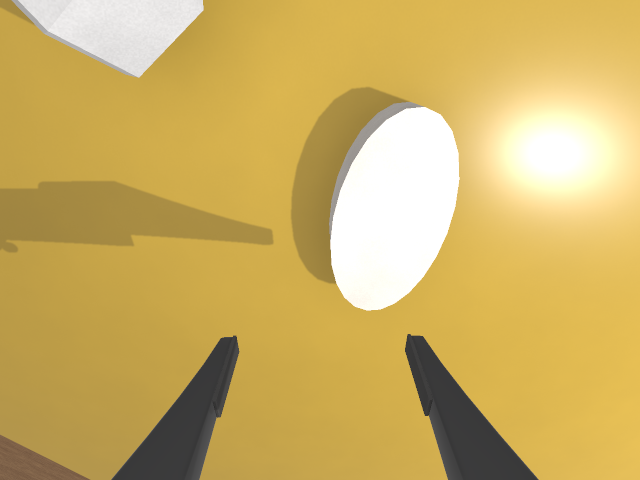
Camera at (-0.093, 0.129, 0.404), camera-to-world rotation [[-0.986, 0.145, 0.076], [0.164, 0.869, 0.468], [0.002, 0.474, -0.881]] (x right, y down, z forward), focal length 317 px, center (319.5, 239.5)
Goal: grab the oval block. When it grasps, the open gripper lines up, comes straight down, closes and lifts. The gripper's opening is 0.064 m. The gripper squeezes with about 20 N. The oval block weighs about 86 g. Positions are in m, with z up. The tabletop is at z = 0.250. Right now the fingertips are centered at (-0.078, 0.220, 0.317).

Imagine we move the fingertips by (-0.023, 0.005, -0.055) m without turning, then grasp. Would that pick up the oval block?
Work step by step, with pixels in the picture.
Open fingertips: (304, 267) and (424, 265)
Their height above the table: 0.012 m
Way in: clear.
The fingers overlap it by 0.010 m from their tips.
Width at the pads: 0.046 m
Once gripped, the pads press on it about 15° from head-on.
Weight: about 86 g
Center of mass: (386, 215), 0.029 m horizontally from the middle of where it's gripped
The pads can hold that.
Answer: Yes

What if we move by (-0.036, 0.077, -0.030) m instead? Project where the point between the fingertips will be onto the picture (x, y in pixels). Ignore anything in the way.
(405, 393)

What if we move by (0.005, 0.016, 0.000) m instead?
(317, 372)
